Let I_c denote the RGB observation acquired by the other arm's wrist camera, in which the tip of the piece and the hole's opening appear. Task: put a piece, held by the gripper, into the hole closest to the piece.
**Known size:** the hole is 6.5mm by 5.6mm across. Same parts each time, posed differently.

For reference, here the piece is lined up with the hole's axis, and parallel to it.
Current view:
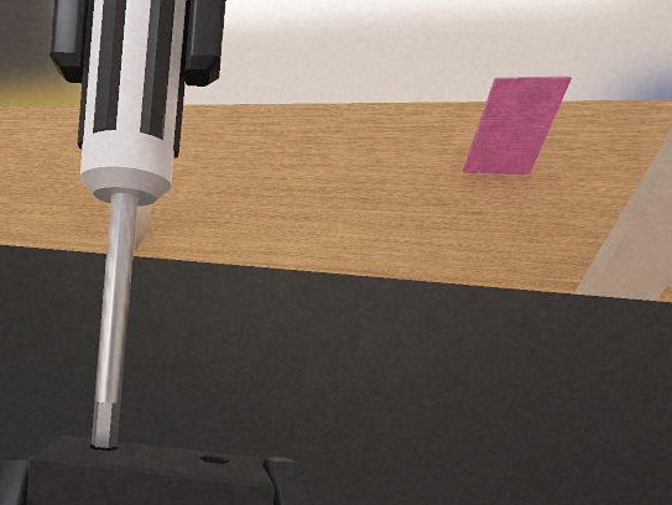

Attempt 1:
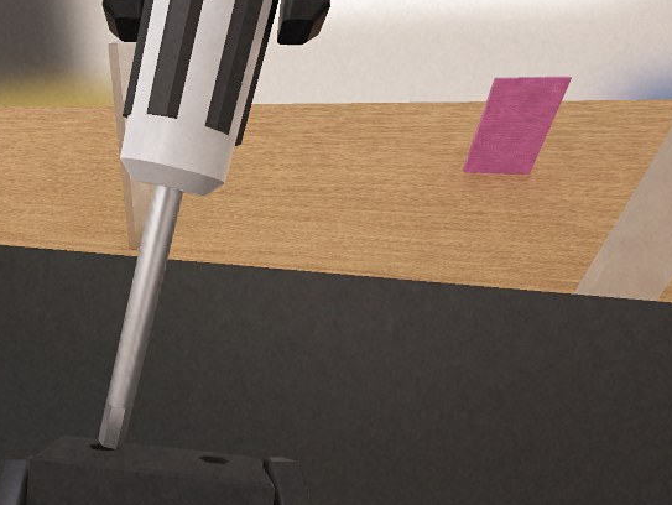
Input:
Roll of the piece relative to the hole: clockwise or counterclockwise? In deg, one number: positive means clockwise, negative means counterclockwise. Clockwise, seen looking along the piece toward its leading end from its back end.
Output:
-6
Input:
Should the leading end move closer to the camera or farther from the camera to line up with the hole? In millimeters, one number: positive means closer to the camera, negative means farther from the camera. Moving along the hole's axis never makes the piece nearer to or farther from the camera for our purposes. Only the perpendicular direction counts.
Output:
0
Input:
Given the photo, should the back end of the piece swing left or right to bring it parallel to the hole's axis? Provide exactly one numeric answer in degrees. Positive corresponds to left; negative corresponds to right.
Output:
+7

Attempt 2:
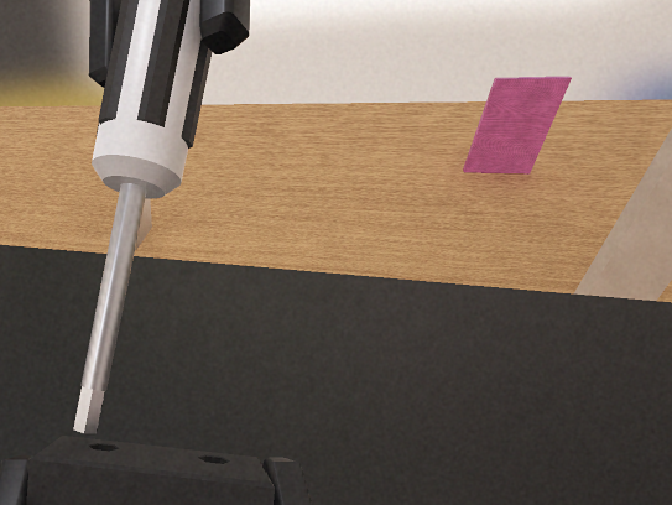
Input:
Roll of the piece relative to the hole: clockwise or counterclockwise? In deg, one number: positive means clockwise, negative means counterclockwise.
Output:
+22
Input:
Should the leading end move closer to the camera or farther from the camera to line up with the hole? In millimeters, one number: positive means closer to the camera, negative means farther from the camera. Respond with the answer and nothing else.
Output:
+1
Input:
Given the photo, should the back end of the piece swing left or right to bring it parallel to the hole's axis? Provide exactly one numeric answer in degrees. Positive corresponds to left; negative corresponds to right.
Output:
+7

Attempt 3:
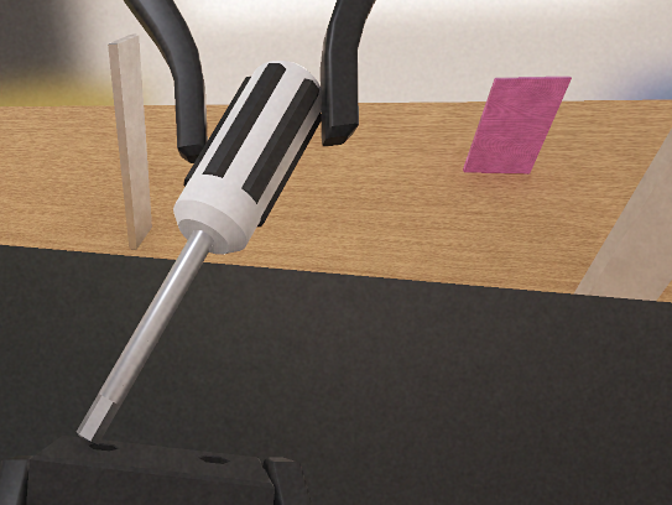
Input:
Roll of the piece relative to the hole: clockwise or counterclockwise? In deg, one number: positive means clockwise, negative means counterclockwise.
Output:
+3
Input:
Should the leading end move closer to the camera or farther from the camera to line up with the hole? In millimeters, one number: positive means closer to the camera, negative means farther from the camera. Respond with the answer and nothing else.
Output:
+1
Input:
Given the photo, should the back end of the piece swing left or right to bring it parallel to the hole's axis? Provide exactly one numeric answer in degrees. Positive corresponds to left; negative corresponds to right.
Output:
+26

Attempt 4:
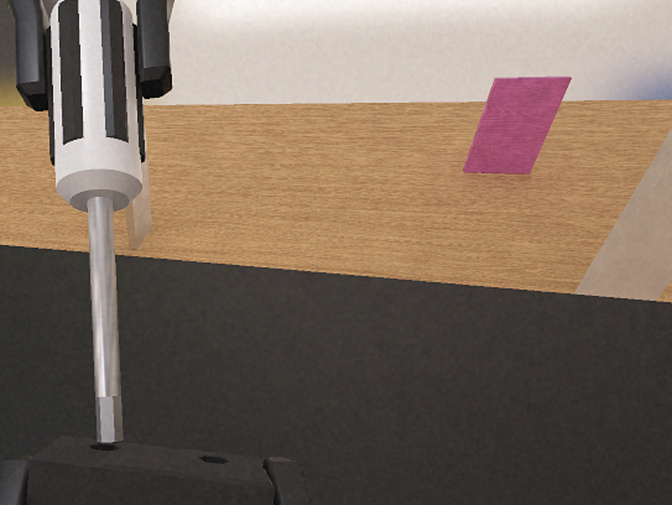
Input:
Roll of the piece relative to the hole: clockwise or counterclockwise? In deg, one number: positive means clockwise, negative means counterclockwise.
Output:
0
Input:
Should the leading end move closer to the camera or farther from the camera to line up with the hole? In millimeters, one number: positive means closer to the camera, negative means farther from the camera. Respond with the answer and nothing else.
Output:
-1
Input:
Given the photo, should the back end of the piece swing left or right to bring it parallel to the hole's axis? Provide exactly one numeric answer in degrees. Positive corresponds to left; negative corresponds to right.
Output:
-7

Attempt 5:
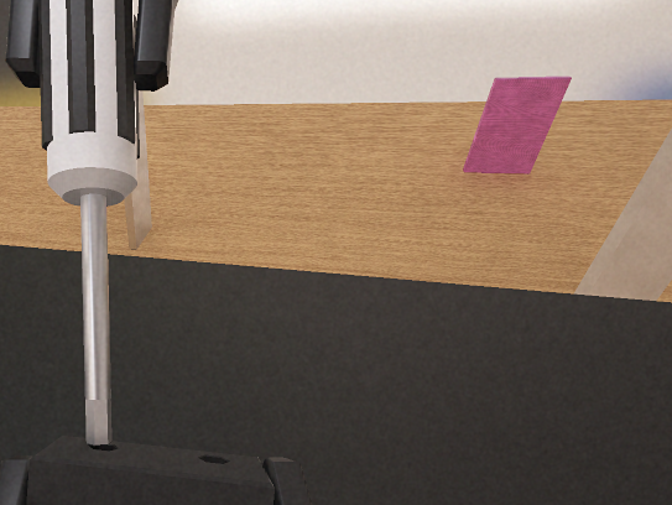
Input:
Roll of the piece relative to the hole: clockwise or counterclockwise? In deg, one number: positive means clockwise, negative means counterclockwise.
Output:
-23
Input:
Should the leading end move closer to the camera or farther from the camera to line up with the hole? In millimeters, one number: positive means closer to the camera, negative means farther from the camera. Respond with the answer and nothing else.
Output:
+1
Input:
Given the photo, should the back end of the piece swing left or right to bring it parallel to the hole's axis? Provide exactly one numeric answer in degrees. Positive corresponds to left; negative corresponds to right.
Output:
-6
